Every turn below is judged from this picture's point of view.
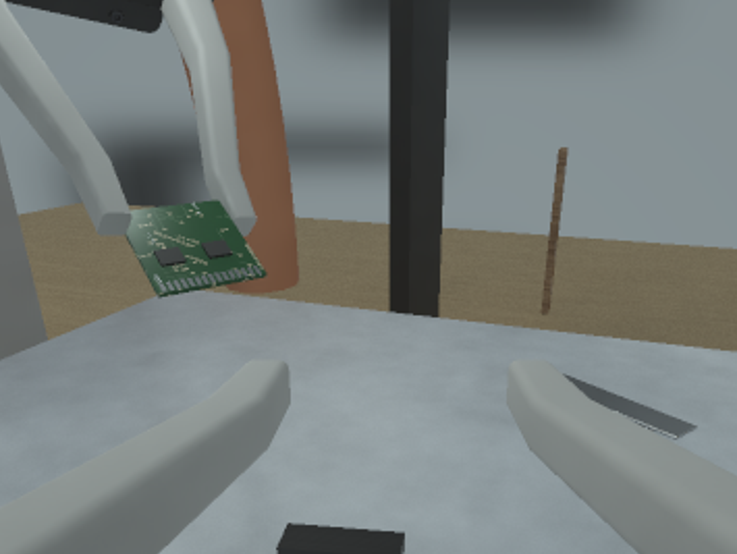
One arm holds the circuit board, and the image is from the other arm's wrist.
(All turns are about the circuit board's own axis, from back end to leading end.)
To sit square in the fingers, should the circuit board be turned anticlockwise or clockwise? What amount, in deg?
Clockwise, 11°
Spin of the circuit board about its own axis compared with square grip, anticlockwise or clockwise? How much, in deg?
Anticlockwise, 11°
